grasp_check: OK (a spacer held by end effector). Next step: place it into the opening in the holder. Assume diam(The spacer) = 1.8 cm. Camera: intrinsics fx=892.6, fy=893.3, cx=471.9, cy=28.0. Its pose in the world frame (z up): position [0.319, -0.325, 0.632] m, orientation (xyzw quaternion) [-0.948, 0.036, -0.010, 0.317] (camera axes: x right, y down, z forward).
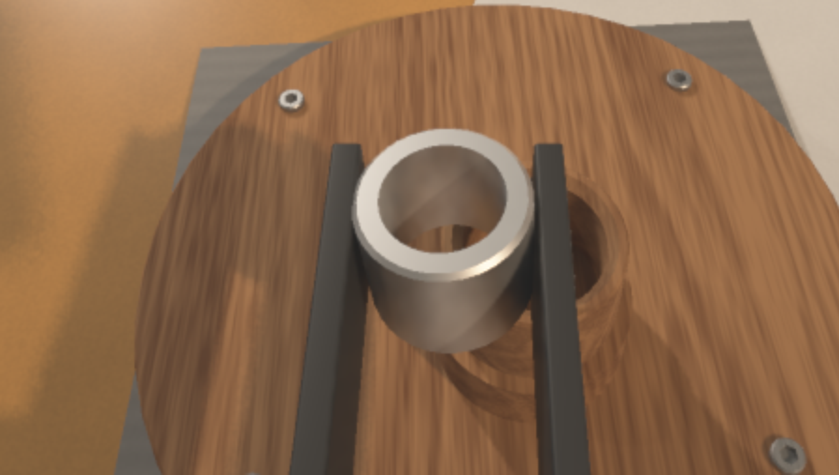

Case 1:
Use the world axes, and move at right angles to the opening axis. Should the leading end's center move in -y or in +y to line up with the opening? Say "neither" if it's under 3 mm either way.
+y
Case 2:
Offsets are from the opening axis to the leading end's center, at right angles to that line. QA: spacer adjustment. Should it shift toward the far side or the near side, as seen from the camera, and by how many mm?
Far side, 10 mm
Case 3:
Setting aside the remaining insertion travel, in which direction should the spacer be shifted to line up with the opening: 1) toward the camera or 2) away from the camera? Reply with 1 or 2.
2
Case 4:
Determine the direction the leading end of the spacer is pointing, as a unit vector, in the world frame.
[0.03, -0.15, -0.99]
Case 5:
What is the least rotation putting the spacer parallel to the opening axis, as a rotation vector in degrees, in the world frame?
[2, 2, 0]
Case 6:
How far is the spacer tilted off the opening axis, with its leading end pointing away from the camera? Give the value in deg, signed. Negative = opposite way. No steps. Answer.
-1.7
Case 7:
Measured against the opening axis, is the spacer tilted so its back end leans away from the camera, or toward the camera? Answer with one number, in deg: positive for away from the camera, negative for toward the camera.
1.7
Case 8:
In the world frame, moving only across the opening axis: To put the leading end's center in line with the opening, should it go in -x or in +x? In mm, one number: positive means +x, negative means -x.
11
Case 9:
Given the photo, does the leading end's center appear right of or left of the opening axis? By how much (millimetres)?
10 mm left
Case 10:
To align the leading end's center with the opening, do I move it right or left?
Right
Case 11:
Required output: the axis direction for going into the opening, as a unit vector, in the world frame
[0.00, -0.12, -0.99]
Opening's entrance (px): (535, 237)
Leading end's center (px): (452, 274)
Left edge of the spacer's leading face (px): (371, 274)
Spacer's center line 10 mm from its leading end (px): (445, 223)
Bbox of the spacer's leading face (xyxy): [371, 205, 534, 353]
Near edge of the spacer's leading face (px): (447, 353)
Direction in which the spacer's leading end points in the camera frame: [0.05, 0.71, 0.70]
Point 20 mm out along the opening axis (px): (542, 140)
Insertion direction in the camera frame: [0.01, 0.69, 0.72]
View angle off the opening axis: 30.8°
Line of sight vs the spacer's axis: 30.5°
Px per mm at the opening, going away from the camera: 7.1
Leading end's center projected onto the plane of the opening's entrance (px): (454, 313)
